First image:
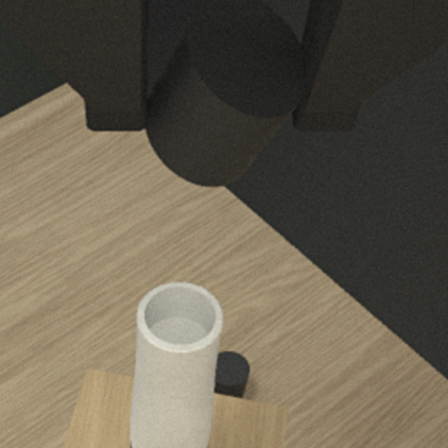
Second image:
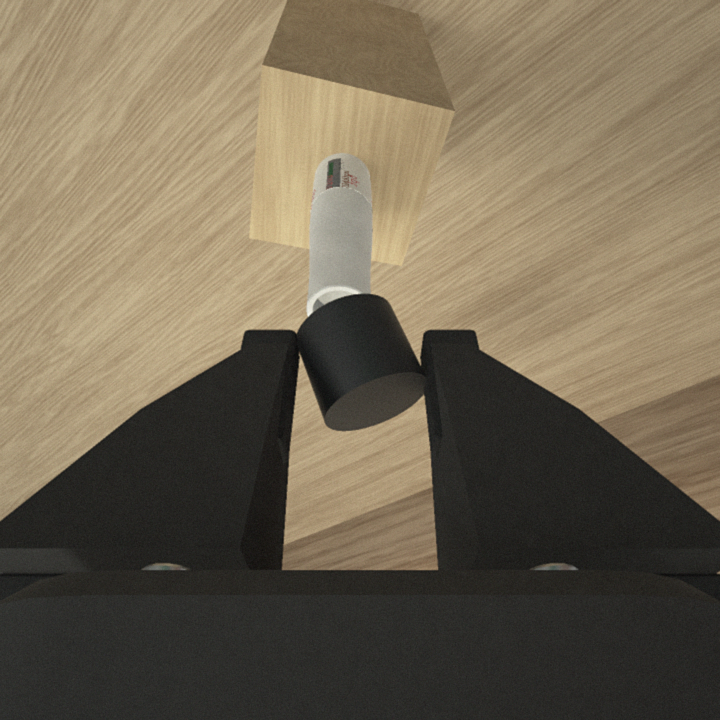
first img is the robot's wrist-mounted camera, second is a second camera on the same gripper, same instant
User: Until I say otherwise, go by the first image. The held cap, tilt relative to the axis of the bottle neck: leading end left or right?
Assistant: Left
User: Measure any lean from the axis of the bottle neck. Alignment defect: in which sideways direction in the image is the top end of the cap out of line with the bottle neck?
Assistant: Right
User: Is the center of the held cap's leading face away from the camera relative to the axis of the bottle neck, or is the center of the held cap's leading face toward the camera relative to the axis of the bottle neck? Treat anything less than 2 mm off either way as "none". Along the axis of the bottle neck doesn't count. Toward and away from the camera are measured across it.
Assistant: Away
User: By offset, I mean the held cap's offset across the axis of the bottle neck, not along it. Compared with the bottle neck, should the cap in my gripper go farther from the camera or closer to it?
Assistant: It should go closer to the camera.
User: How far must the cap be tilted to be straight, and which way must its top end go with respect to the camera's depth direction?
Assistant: 12 degrees, top end away from the camera
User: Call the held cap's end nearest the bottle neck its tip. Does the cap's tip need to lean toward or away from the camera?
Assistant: It needs to lean toward the camera.
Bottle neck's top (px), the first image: (180, 315)
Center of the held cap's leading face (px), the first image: (198, 133)
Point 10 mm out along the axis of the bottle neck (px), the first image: (183, 278)
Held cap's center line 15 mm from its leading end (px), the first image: (240, 67)
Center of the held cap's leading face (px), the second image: (344, 326)
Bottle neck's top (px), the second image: (339, 311)
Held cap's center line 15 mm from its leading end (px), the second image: (372, 391)
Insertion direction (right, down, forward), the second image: [-0.01, -0.73, 0.69]
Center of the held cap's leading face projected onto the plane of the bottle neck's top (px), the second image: (345, 252)
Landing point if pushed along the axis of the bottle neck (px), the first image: (188, 243)
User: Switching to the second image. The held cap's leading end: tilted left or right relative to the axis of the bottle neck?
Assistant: Left
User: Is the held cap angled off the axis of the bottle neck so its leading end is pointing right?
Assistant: No
